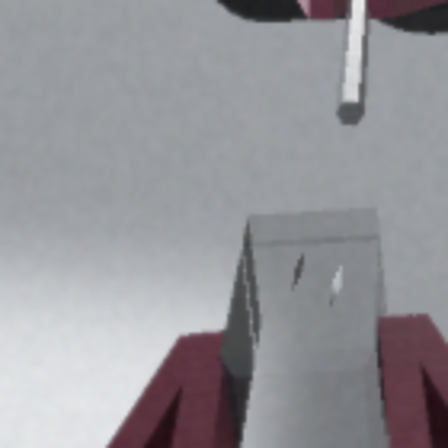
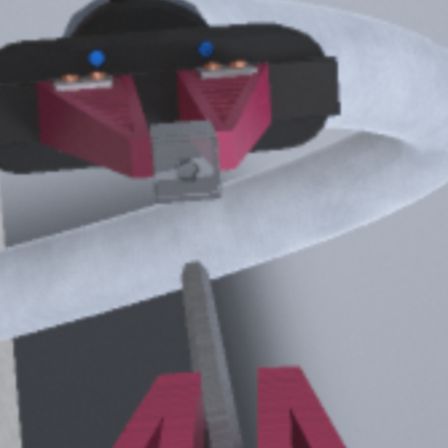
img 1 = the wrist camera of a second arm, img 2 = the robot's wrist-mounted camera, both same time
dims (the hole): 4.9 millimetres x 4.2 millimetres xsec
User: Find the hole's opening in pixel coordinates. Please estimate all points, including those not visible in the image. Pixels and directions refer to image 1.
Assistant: (318, 263)
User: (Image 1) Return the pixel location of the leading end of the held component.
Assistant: (349, 114)
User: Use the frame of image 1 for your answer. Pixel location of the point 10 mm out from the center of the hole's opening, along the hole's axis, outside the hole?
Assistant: (322, 218)
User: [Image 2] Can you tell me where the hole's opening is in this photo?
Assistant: (186, 171)
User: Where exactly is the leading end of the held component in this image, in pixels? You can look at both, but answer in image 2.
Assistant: (194, 272)
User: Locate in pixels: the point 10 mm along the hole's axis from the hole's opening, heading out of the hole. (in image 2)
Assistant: (189, 180)
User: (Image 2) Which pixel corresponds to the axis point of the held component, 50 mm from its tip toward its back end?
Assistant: (217, 417)
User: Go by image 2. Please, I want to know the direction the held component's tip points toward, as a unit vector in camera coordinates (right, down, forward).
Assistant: [-0.11, -0.09, 0.99]
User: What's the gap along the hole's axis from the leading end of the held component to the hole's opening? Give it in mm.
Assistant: 53.3 mm
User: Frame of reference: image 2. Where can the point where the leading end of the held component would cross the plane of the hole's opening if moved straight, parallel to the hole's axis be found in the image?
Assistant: (181, 201)
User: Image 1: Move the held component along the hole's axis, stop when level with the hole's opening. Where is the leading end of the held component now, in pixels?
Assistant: (338, 313)
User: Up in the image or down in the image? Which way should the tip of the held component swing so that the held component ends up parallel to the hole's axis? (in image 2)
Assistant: Down
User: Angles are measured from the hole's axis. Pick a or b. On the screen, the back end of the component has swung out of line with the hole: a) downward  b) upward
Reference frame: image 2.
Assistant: a
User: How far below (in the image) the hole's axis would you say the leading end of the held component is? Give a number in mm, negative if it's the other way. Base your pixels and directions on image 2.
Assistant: 6.2
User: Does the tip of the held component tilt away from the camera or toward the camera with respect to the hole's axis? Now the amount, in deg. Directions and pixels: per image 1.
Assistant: Toward, 2.9°
